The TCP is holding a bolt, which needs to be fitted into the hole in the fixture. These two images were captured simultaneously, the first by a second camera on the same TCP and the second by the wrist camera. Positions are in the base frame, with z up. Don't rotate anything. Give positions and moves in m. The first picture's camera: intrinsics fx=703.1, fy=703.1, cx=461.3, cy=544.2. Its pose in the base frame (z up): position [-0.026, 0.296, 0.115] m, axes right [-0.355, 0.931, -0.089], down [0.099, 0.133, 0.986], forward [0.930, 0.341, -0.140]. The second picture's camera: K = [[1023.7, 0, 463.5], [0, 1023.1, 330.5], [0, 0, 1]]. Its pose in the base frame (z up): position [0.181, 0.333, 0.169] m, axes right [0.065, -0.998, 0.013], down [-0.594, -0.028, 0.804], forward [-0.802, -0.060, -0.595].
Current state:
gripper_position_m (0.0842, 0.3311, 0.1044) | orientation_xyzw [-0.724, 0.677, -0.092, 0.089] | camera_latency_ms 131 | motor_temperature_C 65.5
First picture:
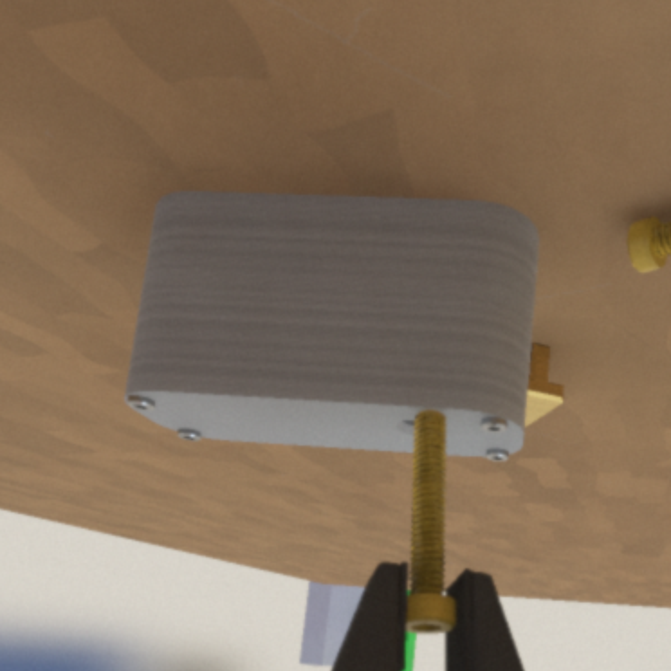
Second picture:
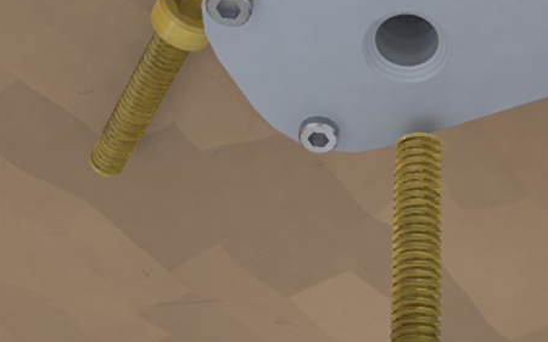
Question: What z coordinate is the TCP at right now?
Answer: 0.1044
